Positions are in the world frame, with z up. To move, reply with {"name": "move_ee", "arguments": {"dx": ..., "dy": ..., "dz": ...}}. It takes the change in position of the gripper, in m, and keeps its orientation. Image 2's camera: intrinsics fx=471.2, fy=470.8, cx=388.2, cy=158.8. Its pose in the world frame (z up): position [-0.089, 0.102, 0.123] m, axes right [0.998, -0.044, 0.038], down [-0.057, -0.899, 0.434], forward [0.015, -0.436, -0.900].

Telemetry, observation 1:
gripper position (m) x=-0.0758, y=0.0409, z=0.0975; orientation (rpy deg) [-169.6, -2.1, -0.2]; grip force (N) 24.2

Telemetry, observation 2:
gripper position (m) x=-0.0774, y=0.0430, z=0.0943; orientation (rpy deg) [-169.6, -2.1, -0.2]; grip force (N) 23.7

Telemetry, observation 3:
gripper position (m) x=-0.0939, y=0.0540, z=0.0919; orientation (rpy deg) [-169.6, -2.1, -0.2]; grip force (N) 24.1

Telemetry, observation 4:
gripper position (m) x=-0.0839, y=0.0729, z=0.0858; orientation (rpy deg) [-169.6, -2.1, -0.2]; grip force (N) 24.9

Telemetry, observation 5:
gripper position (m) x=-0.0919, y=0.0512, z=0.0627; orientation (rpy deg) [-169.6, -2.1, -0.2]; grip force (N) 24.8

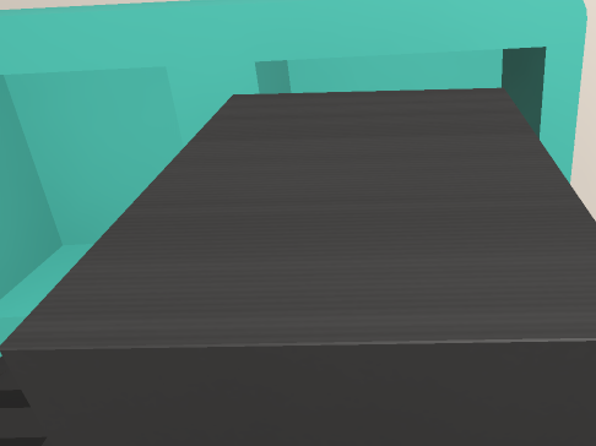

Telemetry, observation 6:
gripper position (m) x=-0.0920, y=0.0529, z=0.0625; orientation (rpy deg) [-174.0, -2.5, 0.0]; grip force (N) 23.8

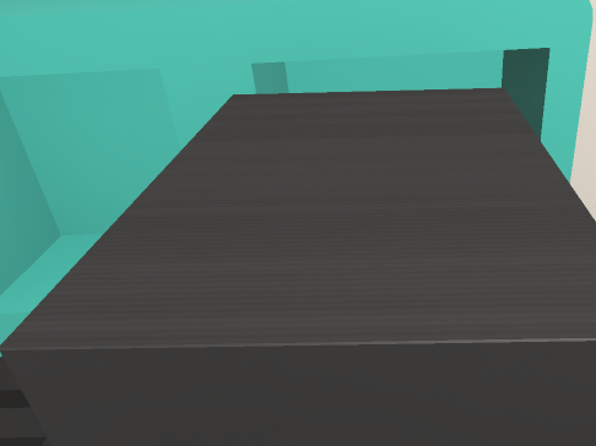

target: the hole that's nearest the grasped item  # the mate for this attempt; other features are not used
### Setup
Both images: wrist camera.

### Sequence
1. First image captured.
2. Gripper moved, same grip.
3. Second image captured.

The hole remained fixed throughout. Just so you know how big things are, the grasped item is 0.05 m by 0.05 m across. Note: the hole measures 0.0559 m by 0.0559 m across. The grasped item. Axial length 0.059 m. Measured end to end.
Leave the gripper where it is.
{"name": "move_ee", "arguments": {"dx": 0.0000, "dy": 0.0000, "dz": 0.0000}}
